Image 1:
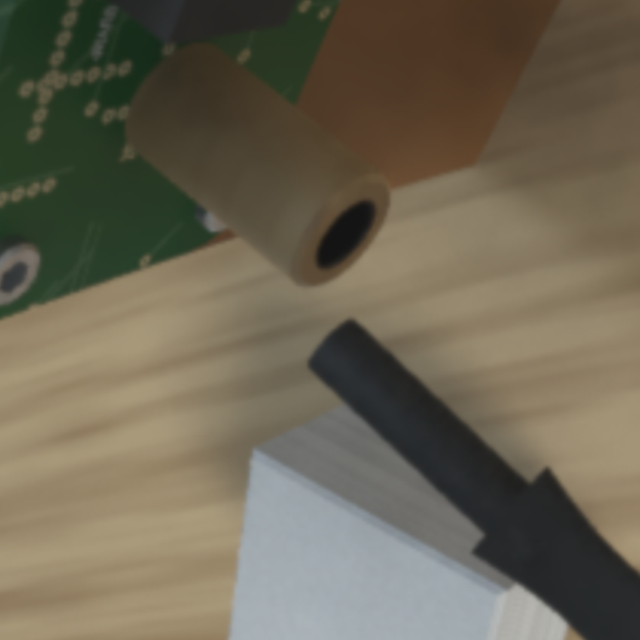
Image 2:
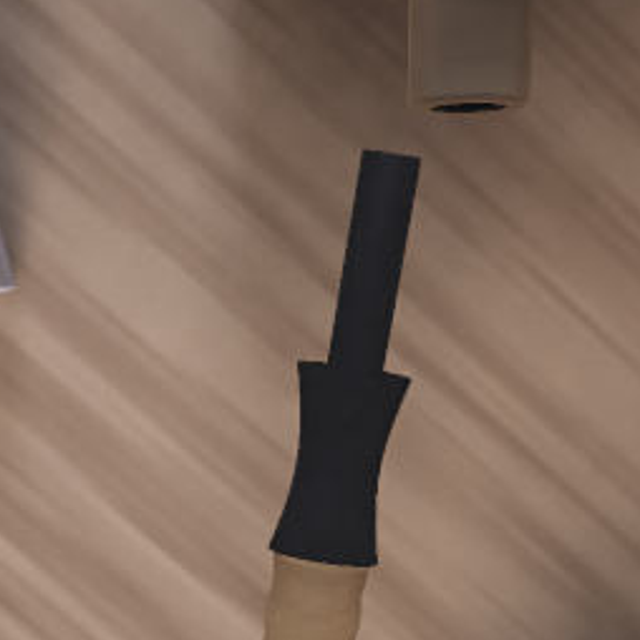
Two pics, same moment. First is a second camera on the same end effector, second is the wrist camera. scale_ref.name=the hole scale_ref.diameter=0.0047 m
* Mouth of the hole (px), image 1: [345, 234]
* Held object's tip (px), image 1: [330, 342]
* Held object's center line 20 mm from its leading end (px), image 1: [571, 569]
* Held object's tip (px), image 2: [392, 153]
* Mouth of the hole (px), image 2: [468, 108]
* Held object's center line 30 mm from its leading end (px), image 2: [320, 570]
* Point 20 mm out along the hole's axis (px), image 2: [463, 402]
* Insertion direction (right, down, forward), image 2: [-0.01, -0.97, -0.23]
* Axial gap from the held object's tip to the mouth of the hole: 3.1 mm
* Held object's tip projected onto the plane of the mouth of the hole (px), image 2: [392, 105]
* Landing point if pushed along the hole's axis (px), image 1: [295, 312]
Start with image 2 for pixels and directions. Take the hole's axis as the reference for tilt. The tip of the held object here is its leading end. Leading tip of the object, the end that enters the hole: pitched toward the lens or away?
Toward the lens
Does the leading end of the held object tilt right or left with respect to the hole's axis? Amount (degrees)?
Right, 10 degrees
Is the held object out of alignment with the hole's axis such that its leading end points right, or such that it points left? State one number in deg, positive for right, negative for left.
10
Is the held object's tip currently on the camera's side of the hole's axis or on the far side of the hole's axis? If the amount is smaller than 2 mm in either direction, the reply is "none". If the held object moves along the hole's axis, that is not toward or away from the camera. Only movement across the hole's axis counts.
Camera's side
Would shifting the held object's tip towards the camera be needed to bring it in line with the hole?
No
